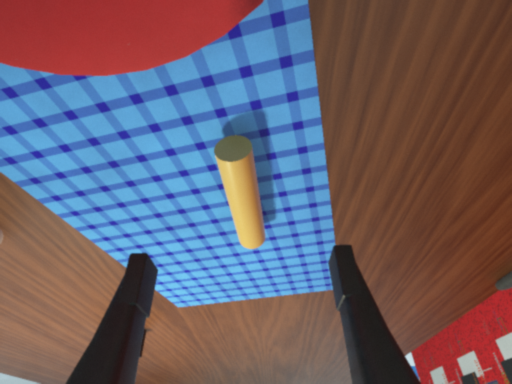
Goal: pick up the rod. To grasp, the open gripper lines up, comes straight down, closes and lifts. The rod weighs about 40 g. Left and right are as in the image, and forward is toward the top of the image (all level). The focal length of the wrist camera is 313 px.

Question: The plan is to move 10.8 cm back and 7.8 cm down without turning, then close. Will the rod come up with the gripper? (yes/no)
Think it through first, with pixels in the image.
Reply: Open fingertips: [203, 235] and [291, 232]
Their height above the table: 1.3 cm
Way in: clear.
The fingers overlap it by 1.1 cm from their tips.
Width at the pads: 2.2 cm
Once gripped, the pads press on it about 5° from head-on.
Weight: about 40 g
Center of mass: [244, 200], 4.6 cm horizontally from the middle of where it's gripped
The pads can hold that.
Answer: yes
